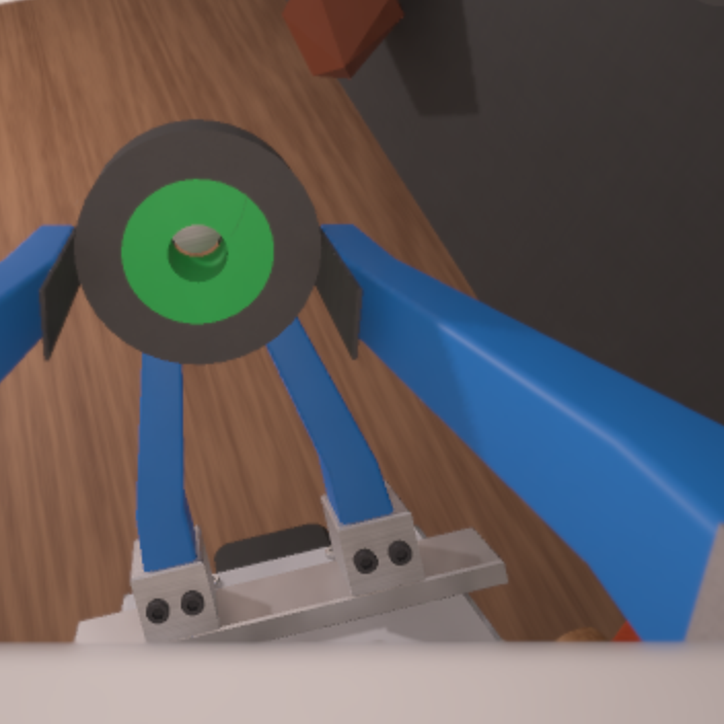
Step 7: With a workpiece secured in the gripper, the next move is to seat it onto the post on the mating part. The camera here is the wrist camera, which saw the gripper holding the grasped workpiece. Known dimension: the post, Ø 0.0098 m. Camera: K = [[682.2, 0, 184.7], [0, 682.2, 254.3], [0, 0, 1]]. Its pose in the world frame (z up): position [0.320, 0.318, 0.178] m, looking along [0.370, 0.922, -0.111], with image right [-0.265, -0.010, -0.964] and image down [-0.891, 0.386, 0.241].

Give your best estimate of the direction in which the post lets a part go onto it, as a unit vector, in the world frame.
[0.59, 0.80, -0.11]
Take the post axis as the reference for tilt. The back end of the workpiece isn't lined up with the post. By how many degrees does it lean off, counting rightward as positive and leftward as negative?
-3°
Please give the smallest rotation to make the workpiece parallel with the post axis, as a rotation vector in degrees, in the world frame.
[4, -2, 4]
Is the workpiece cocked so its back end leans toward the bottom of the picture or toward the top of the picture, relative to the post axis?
Down
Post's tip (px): (196, 228)
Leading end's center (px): (196, 230)
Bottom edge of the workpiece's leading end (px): (195, 331)
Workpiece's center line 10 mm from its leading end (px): (197, 247)
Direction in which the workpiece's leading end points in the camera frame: [0.00, -0.32, 0.95]
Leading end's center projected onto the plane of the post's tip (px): (195, 228)
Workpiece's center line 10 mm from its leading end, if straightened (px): (200, 242)
